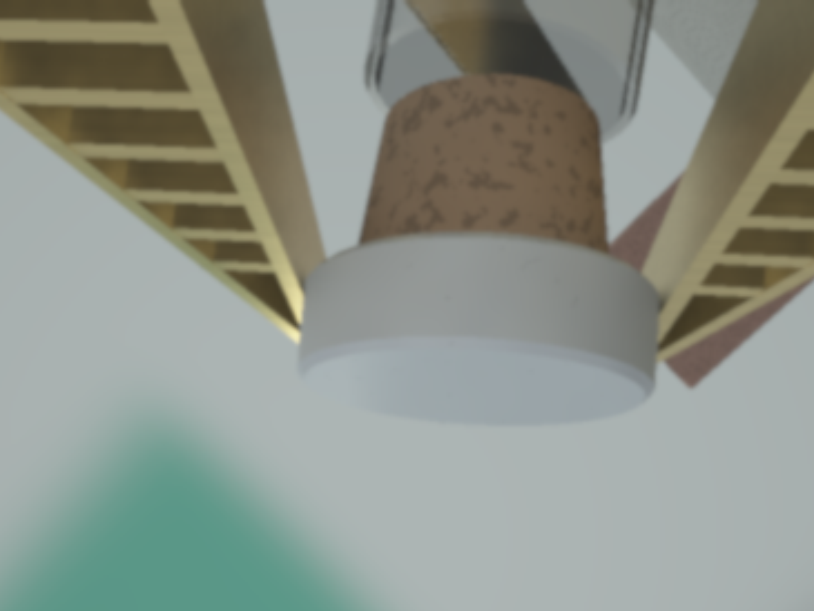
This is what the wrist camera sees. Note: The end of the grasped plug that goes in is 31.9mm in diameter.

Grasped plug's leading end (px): (490, 133)
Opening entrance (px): (497, 96)
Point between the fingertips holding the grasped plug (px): (476, 319)
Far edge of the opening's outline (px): (488, 154)
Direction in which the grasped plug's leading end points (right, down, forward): [0.08, -0.99, 0.06]
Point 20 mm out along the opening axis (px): (472, 245)
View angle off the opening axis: 61°
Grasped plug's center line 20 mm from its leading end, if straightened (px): (464, 282)
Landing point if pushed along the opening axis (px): (496, 95)
